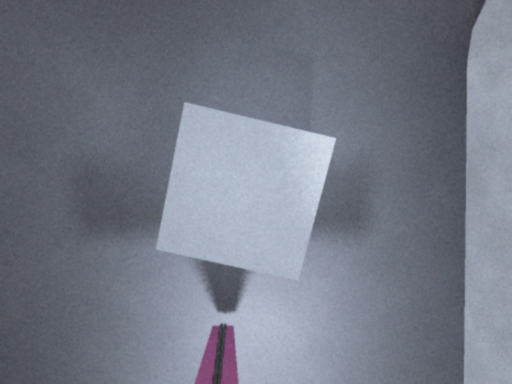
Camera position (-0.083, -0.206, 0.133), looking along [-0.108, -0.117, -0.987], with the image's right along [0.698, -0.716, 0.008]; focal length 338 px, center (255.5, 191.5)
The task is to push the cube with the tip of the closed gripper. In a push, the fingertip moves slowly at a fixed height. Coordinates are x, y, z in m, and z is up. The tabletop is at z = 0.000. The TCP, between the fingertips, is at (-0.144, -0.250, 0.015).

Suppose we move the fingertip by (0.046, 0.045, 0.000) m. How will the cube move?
It slides, and turns clockwise by about 30° (seen from above).

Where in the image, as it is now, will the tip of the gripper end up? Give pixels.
(220, 167)
